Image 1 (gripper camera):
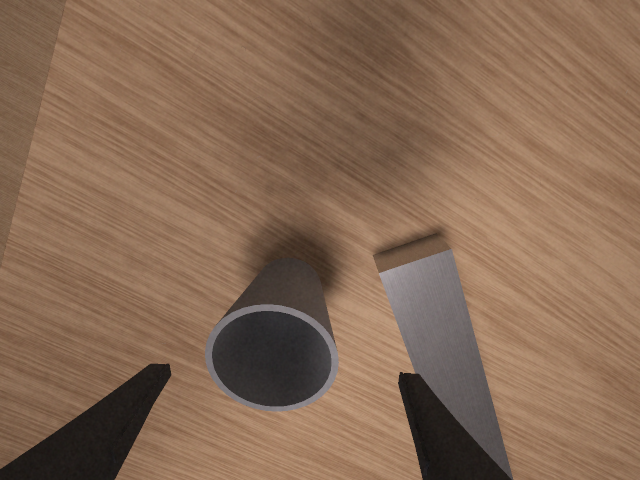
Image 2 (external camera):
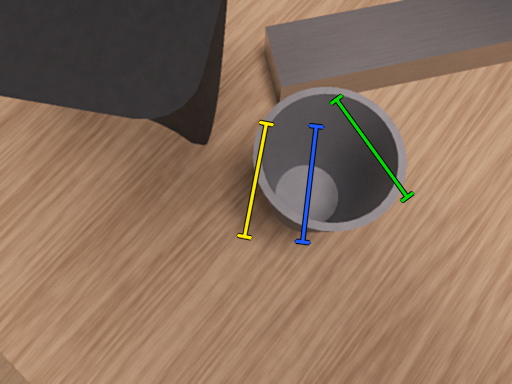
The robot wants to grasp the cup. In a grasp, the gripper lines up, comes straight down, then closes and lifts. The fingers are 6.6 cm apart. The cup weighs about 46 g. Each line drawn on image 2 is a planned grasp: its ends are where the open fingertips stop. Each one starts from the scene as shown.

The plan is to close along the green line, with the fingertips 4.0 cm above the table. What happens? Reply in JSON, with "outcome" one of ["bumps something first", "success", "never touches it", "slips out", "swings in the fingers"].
{"outcome": "slips out"}

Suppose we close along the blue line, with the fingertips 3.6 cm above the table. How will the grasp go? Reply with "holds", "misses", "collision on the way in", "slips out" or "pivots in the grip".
collision on the way in
